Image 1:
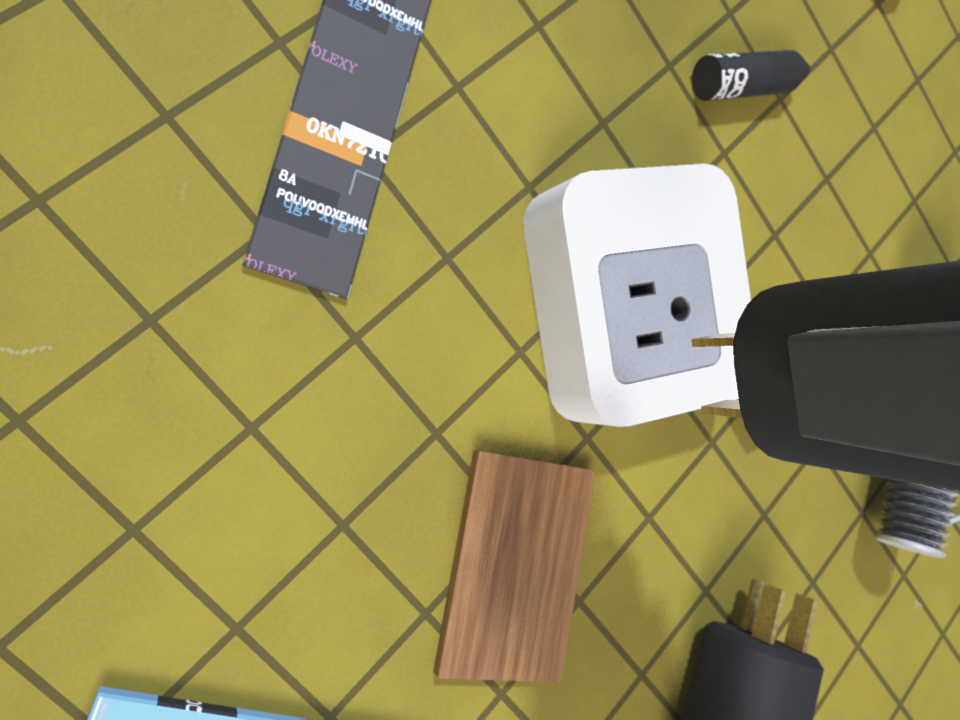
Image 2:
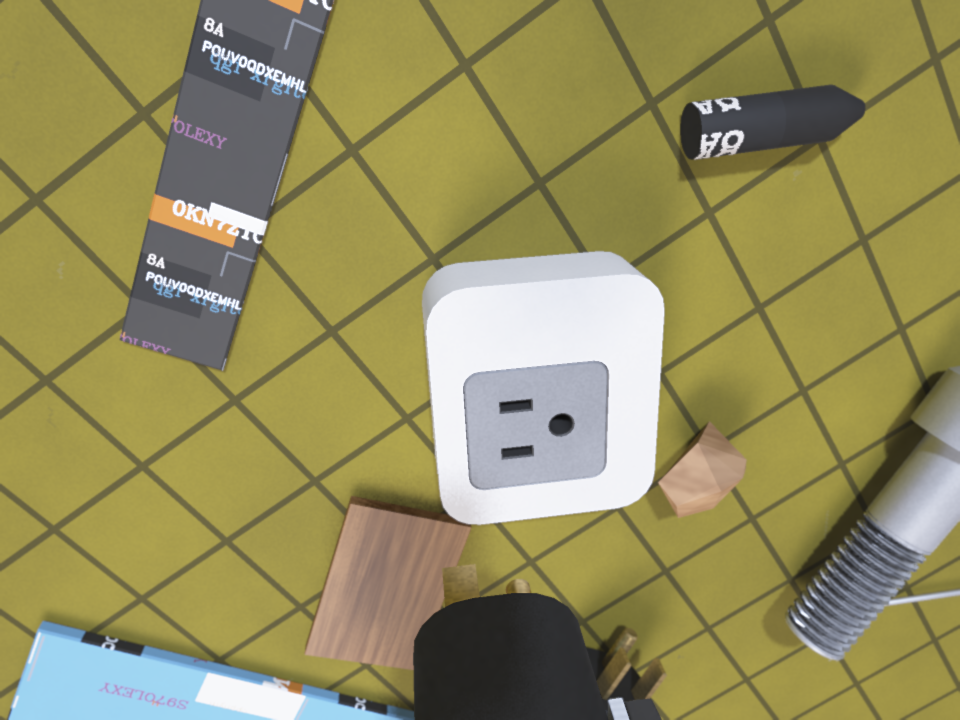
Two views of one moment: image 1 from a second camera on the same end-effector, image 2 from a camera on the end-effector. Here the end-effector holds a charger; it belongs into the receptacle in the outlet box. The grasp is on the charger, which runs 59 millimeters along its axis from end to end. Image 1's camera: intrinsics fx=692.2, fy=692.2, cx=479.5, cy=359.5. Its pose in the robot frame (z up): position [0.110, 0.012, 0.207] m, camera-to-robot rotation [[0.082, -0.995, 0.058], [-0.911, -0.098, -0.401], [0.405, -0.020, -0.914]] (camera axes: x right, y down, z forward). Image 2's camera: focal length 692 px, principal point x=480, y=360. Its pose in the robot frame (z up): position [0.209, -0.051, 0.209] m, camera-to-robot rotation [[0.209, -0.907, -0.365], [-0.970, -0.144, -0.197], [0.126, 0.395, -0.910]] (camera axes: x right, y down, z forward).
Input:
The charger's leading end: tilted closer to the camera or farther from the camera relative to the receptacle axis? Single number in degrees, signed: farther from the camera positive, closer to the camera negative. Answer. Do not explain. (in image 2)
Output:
-0.6
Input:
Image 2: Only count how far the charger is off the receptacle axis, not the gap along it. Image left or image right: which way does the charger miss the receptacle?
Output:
Image left
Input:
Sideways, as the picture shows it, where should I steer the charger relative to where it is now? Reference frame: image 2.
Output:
Further right
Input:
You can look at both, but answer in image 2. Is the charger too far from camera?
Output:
Yes
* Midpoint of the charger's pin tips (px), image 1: x=729, y=368
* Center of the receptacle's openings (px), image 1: x=662, y=312
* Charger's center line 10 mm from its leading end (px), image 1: x=769, y=369
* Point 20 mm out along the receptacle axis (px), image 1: x=718, y=304
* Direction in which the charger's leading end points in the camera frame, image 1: [-0.39, 0.00, 0.92]
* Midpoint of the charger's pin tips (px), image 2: x=487, y=590
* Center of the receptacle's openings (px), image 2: x=537, y=427
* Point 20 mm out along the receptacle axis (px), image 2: x=556, y=472
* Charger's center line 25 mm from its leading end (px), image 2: x=505, y=700
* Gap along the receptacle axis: 39.8 mm
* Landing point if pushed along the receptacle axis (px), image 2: x=465, y=477
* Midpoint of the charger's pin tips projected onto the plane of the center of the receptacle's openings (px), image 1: x=609, y=370
